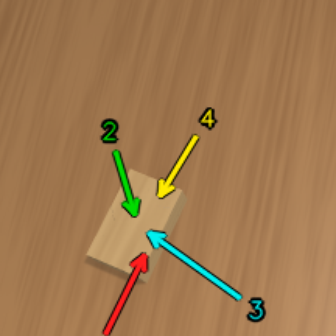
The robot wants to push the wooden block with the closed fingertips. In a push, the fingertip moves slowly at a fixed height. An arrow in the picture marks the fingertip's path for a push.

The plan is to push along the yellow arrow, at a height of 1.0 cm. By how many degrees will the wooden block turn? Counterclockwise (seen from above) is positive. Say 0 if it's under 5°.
0

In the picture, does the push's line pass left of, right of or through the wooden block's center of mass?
Through it
